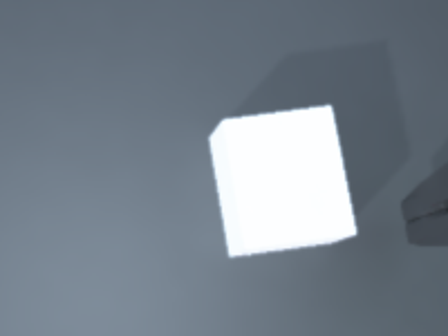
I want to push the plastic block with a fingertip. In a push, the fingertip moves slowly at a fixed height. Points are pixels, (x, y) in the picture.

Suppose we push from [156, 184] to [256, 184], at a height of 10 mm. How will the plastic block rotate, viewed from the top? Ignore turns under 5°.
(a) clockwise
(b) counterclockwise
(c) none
c
